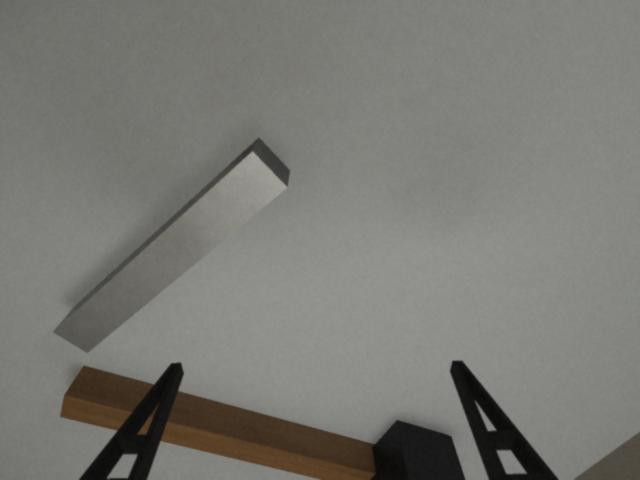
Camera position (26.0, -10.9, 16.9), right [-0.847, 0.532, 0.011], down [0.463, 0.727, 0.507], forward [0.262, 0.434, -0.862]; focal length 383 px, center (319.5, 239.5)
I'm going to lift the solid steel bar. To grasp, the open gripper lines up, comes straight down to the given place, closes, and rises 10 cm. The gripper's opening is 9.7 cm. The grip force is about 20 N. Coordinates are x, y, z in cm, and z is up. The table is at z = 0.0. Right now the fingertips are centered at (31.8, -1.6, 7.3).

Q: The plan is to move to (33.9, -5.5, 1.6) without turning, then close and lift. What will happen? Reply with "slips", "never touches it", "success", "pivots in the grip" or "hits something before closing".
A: pivots in the grip

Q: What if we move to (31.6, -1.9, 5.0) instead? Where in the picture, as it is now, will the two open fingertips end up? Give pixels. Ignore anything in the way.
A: (199, 317) and (437, 315)

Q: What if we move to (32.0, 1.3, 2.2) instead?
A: (250, 323) and (440, 321)

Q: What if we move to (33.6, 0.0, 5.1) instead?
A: (194, 363) and (413, 362)
